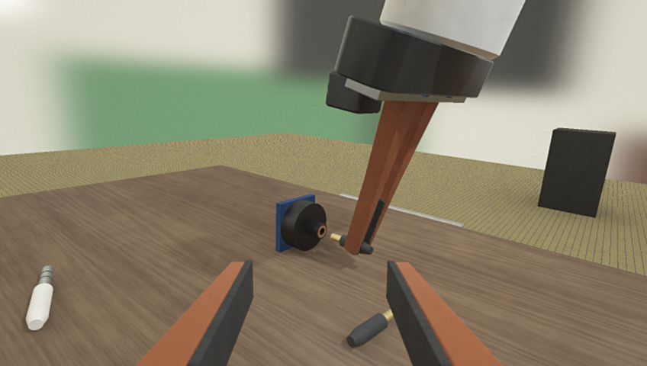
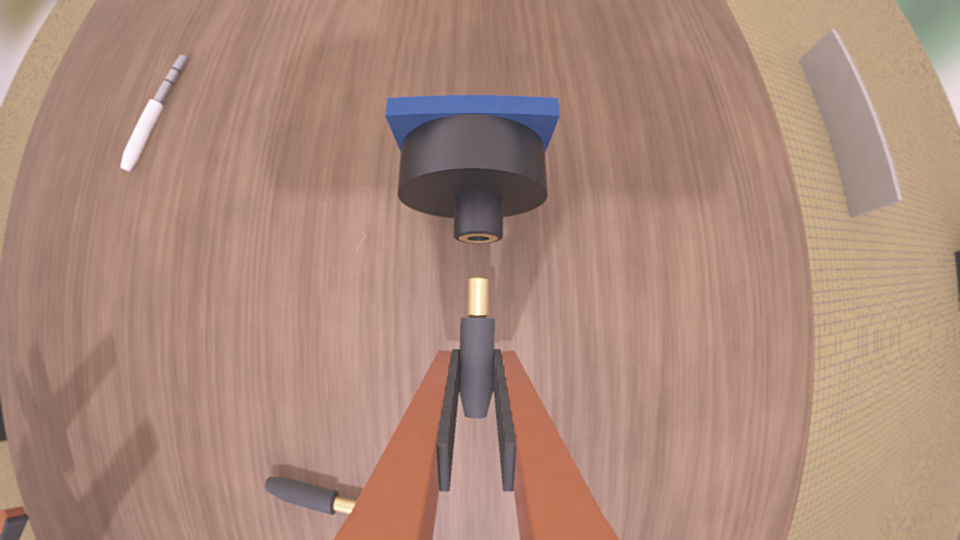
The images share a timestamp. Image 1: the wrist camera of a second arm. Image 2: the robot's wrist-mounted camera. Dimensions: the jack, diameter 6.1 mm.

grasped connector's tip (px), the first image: (331, 236)
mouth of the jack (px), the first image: (322, 231)
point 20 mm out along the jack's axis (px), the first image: (341, 238)
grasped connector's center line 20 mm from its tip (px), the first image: (352, 243)
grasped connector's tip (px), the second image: (478, 276)
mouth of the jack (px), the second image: (478, 238)
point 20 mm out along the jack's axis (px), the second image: (478, 313)
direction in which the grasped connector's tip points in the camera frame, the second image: [0.02, -0.99, 0.15]
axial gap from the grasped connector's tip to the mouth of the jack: 0.010 m
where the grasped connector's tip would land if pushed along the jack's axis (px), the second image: (478, 239)
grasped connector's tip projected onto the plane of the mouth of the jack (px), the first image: (322, 232)
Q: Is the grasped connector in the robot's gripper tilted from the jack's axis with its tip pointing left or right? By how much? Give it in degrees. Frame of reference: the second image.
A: 1 deg right
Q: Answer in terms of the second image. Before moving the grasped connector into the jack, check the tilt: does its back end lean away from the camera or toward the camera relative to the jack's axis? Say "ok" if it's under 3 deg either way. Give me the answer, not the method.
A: ok
